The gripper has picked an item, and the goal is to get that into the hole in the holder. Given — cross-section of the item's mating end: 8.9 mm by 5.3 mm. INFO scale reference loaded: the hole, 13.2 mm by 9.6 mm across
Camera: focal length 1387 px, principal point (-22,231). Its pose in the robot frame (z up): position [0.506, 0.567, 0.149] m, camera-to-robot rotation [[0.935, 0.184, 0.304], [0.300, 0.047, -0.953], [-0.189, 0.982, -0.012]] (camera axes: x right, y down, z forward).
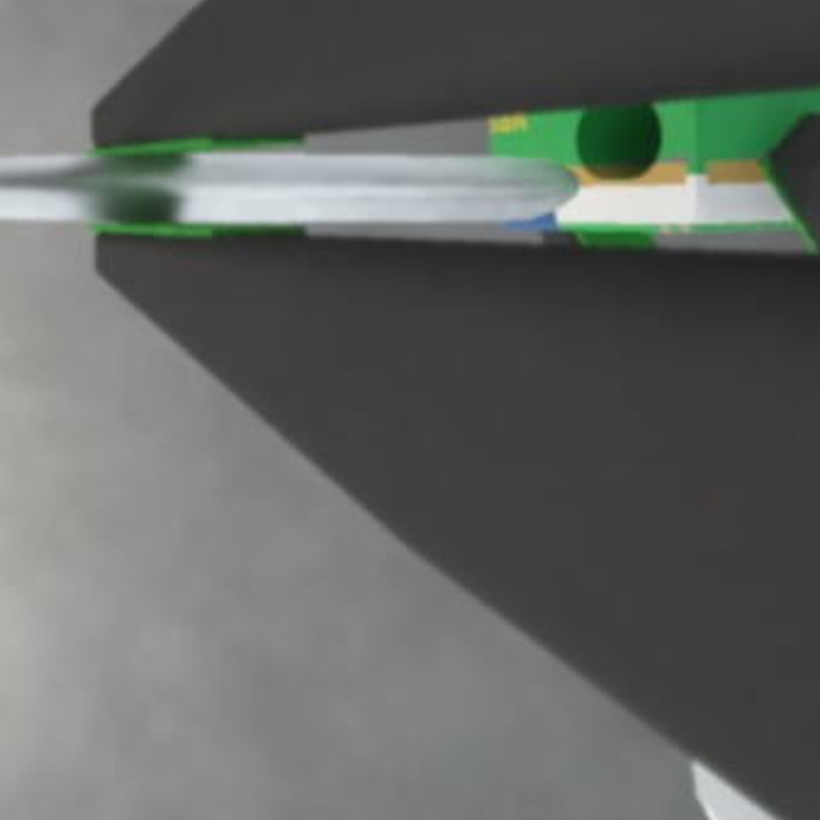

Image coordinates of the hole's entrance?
(617,137)
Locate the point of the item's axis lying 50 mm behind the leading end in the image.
(162,188)
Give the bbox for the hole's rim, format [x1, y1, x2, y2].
[576, 94, 661, 179]
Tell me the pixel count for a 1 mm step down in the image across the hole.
8.7
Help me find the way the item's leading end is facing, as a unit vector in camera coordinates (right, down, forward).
[0.95, -0.01, 0.31]
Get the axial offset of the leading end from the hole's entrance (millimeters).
8.0 mm
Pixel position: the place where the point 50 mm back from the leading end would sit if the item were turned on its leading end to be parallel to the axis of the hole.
(162,201)
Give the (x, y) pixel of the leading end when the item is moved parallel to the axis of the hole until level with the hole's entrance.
(620,188)
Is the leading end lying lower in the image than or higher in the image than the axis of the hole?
Lower
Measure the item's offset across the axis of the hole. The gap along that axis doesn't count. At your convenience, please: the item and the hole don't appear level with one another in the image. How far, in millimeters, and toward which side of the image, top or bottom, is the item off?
Toward the bottom, 5.8 mm
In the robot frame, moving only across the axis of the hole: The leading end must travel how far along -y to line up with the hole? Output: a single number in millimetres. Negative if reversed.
0.5
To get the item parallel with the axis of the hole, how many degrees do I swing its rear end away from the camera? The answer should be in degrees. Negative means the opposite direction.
0
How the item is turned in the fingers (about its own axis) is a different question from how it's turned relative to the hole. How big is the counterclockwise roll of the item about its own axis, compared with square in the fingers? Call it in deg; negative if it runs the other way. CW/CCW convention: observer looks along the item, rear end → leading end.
28
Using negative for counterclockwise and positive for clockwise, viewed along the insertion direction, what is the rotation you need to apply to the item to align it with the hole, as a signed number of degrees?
+28°
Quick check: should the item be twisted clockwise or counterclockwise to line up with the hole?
clockwise
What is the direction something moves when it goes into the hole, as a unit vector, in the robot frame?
[0.98, -0.02, -0.22]
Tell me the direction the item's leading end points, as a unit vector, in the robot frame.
[0.98, -0.01, -0.19]
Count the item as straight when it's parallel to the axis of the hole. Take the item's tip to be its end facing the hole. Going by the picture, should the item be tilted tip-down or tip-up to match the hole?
tip-up
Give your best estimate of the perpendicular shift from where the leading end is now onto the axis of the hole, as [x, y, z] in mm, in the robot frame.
[-1.3, -0.5, -5.6]
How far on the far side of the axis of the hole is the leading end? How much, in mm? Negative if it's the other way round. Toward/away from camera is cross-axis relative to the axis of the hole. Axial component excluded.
-0.4
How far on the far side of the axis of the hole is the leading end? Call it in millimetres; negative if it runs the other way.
-0.4
